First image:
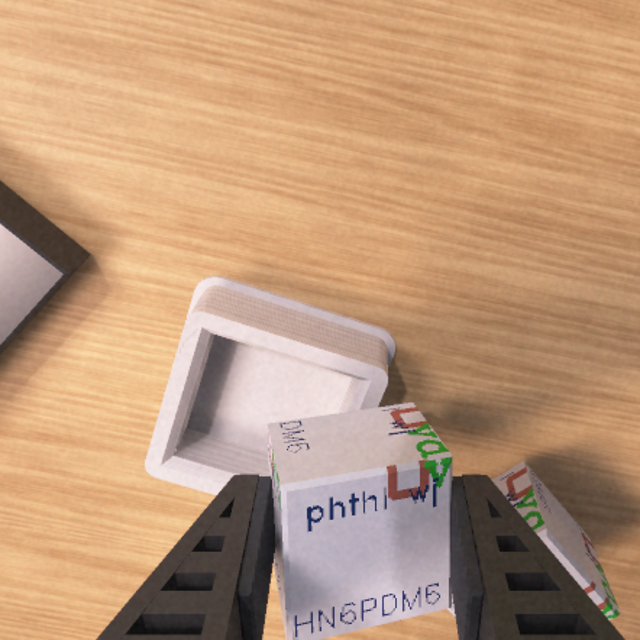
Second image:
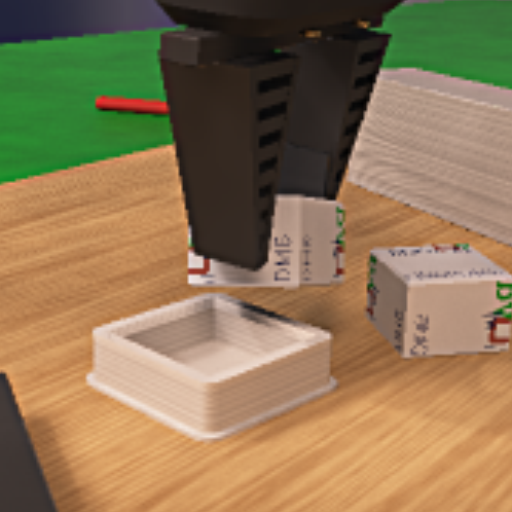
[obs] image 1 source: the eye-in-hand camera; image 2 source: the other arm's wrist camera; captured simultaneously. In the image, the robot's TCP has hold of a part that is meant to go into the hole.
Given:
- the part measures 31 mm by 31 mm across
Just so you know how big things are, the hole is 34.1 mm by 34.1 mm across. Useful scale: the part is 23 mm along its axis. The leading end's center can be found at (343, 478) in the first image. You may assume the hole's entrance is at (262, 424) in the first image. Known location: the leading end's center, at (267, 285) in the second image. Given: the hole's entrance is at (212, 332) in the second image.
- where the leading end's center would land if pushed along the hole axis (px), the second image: (266, 315)
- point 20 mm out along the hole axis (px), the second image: (213, 258)
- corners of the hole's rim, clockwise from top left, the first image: (208, 337), (359, 385), (312, 503), (170, 461)
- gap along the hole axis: 8.3 mm
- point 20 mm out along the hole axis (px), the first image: (244, 492)
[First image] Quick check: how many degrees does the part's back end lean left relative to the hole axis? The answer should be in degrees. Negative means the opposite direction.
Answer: -14
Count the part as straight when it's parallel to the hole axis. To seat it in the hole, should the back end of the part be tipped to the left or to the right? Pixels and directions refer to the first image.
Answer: left
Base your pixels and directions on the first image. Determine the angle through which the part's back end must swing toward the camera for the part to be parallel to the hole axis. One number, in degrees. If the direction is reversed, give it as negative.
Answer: -12
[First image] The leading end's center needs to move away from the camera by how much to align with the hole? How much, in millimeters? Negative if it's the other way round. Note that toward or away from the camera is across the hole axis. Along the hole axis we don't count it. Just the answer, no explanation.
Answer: -3.9
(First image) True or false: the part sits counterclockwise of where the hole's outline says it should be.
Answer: True.
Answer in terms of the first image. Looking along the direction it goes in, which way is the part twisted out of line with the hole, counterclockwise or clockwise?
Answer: It's twisted 19° counterclockwise out of line.
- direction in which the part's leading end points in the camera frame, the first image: [-0.26, -0.14, 0.96]
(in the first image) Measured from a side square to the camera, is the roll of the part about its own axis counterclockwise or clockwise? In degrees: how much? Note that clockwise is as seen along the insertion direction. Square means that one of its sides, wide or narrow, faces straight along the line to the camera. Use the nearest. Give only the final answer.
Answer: 18° clockwise
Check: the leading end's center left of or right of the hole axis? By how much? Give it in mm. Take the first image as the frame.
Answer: 19.2 mm right
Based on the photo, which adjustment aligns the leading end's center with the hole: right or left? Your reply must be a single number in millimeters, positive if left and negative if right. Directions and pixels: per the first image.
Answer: +19.2
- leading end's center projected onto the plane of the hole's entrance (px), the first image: (344, 451)
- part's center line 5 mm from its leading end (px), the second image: (267, 267)
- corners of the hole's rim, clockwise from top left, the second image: (118, 330), (214, 300), (306, 334), (209, 371)
